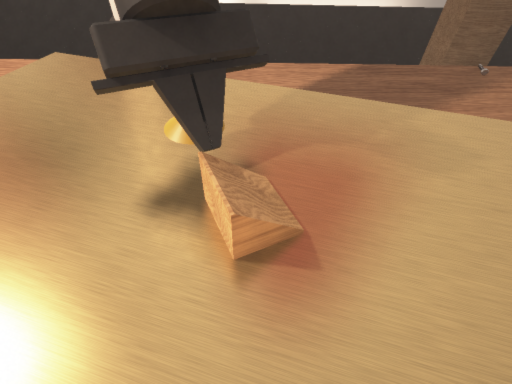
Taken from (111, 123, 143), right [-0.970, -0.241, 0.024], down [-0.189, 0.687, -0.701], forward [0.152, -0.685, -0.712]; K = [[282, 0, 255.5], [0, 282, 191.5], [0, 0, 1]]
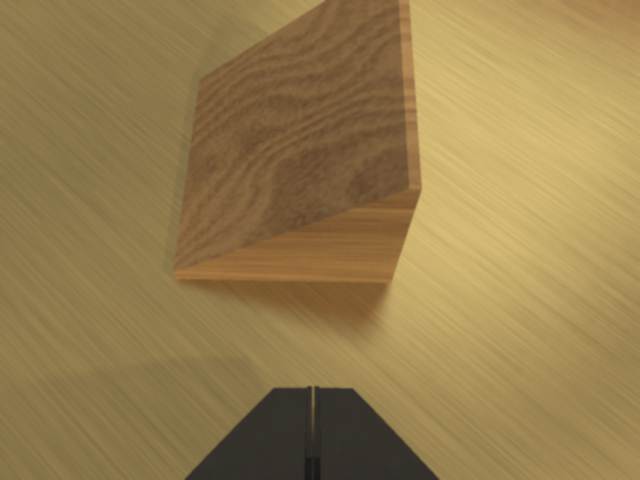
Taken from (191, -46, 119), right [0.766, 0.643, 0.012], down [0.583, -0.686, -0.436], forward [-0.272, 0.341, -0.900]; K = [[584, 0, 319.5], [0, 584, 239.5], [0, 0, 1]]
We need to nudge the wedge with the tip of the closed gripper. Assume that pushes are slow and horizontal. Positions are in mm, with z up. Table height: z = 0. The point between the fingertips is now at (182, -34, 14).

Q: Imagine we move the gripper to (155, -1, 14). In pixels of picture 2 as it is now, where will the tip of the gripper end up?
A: (318, 207)

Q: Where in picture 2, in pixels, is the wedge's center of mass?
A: (317, 143)

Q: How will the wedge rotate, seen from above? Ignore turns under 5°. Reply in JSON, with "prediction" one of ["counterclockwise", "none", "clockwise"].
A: {"prediction": "none"}
